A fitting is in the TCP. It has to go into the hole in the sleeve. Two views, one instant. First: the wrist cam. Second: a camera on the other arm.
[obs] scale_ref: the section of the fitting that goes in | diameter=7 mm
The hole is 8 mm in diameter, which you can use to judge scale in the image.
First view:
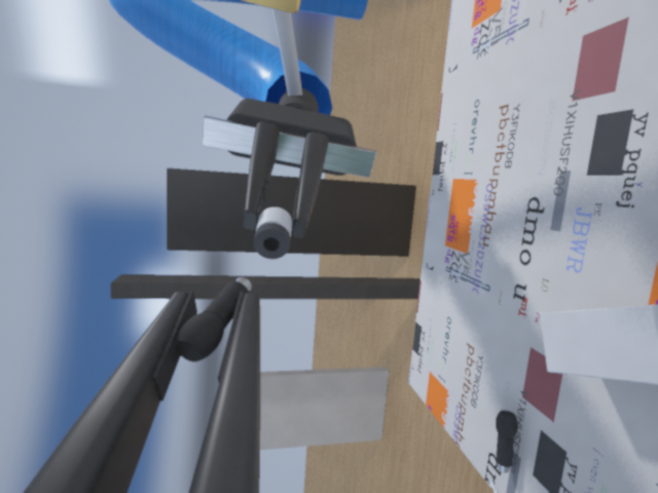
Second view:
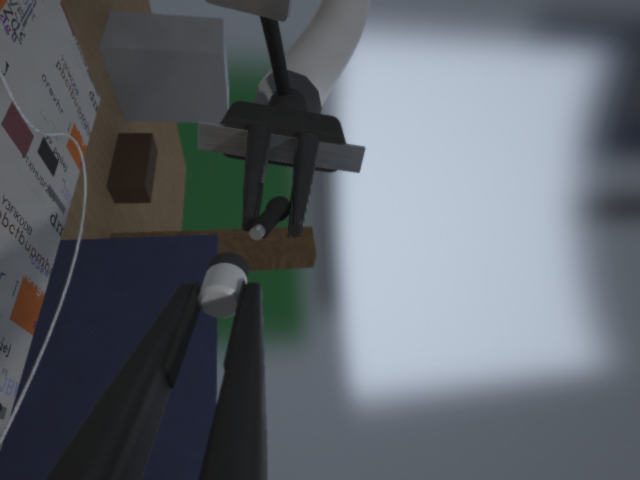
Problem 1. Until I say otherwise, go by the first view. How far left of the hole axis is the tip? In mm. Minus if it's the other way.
8.2
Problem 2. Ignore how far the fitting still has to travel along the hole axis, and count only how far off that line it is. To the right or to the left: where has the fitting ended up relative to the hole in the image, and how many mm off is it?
To the left, 8.2 mm
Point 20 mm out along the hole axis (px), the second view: (235, 243)
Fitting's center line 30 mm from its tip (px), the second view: (277, 210)
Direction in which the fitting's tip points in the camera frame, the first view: [0.30, -0.49, 0.82]
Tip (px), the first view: (244, 284)
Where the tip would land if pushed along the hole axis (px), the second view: (248, 270)
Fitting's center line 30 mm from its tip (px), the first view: (203, 332)
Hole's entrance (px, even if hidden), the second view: (229, 268)
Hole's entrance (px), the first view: (271, 244)
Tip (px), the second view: (255, 234)
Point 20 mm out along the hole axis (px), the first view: (267, 269)
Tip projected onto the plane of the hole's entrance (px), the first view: (253, 244)
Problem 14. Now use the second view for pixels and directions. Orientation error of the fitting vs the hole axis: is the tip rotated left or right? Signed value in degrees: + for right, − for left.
-19
